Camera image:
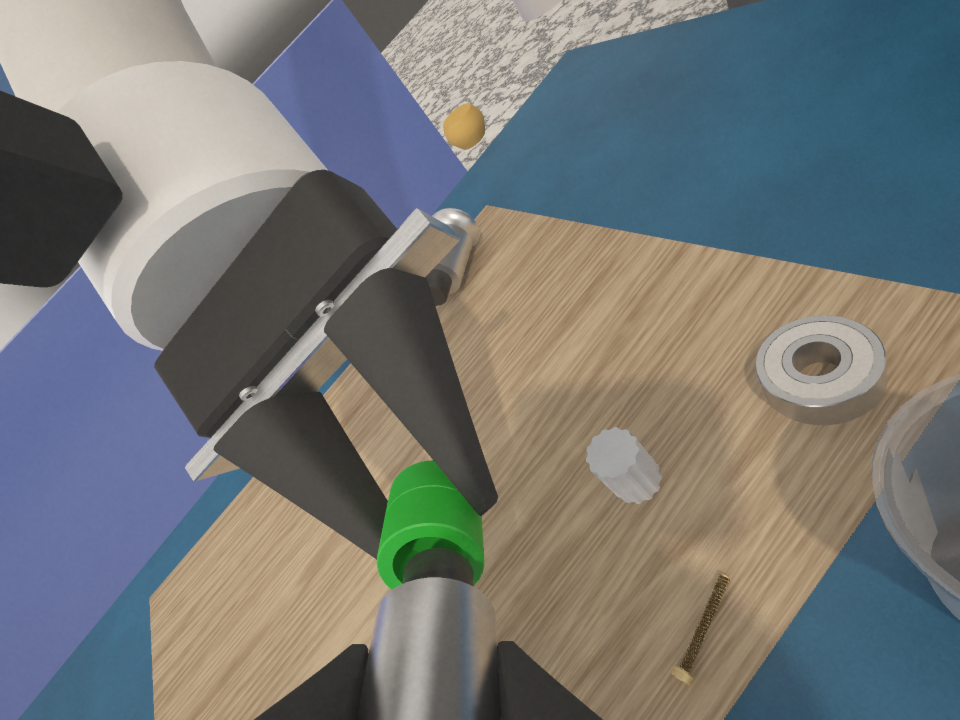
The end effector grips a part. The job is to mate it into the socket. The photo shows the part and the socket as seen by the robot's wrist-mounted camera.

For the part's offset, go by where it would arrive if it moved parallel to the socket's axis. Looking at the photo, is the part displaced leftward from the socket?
No
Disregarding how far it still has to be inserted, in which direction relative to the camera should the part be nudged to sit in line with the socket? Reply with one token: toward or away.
away
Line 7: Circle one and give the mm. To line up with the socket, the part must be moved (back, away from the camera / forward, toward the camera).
Back, away from the camera, 1 mm
